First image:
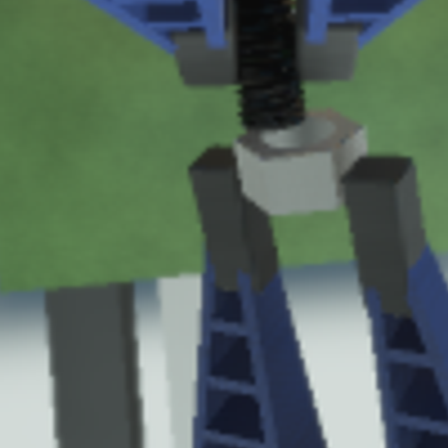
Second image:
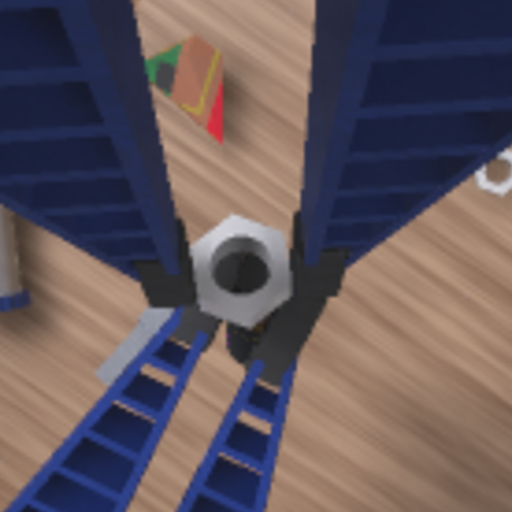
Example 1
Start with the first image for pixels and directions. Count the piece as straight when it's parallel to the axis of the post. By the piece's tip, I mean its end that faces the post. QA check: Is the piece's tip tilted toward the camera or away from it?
The tip is tilted 4° toward the camera.
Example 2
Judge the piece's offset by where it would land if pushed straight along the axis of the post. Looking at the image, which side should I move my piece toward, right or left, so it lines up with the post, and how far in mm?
Left, 3.4 mm
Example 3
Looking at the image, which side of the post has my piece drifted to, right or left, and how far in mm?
Right, 3.4 mm
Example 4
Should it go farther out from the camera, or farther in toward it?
Farther out from the camera, 2.8 mm.
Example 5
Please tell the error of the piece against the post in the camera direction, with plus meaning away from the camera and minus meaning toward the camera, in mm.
-2.8 mm
